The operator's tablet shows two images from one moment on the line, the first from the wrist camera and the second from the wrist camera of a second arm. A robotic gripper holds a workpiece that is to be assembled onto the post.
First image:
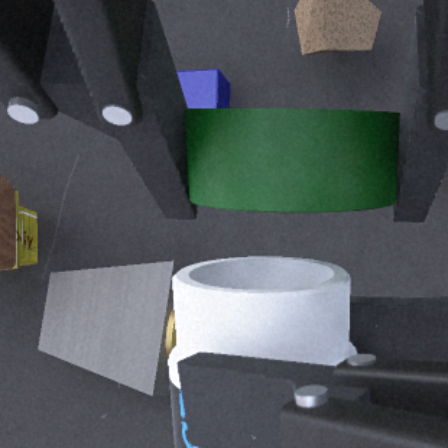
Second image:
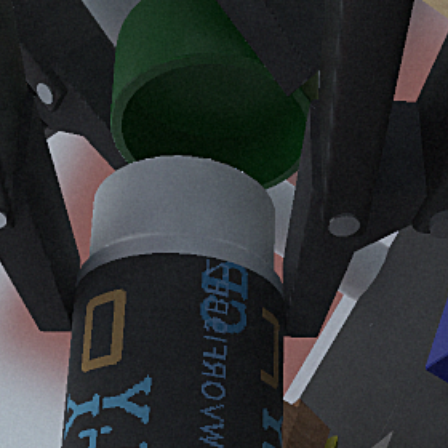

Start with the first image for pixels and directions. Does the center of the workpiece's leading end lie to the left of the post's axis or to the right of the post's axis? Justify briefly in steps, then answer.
Leading end at (294, 200), post at (262, 272)
Gap along the axis ≈ 15.3 mm
Pushed straight on, it lands at (294, 270)
Its miss has a component of 32.3 px to the right
Scale that way ≈ 4.56 px/mm
Offset = 32.3 / 4.56 = 7.1 mm
Answer: Right
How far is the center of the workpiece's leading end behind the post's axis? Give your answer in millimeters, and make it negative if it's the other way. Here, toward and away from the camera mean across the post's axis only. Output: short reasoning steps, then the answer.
The first image: leading end at (294, 200), post at (262, 272)
The second image: leading end at (214, 136), post at (185, 212)
Let g be the gap along the axis, d the offset away from the first image's camera, and s the offset to the right in the first image
s ≈ 7.1 mm
In the first image it looks 15.3 mm out along the axis: 0.98 g + 0.21 d - 0.01 s = 15.3
In the second image it looks 5.4 mm across the axis (right is positive): 0.85 d + 0.52 s = 5.4
Solving: g = 15.3 mm, d = 2.0 mm
Answer: 2.0
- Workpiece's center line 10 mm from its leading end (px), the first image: (293, 151)
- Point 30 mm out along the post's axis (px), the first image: (258, 126)
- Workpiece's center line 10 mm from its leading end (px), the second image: (215, 96)
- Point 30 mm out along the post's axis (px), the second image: (191, 93)
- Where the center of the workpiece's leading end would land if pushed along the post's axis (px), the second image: (211, 200)
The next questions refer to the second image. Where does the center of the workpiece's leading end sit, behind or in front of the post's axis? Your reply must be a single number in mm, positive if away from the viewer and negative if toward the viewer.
-4.9
